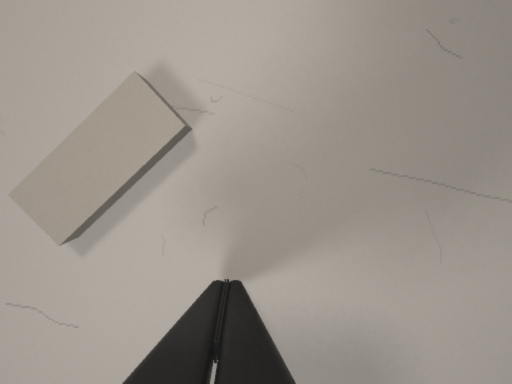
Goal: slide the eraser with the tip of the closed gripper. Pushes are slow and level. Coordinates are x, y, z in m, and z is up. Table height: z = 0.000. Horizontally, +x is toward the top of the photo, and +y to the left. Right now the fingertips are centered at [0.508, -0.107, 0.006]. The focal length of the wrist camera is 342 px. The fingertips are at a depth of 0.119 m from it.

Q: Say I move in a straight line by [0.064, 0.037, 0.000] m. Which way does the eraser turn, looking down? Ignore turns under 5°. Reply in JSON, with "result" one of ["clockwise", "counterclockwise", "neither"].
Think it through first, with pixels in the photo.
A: The push goes from [227, 287] to [112, 100].
In the photo, it goes mostly up.
The center of mass is at [104, 160].
The push's line passes right of the center of mass.
Pushing up, right of the center of mass, turns it counterclockwise.
Answer: {"result": "counterclockwise"}

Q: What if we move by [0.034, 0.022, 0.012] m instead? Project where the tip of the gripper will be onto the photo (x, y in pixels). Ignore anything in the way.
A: [150, 192]

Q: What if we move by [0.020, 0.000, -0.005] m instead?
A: [228, 227]

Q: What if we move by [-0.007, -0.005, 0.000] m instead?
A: [240, 306]

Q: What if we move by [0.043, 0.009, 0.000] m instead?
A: [200, 164]
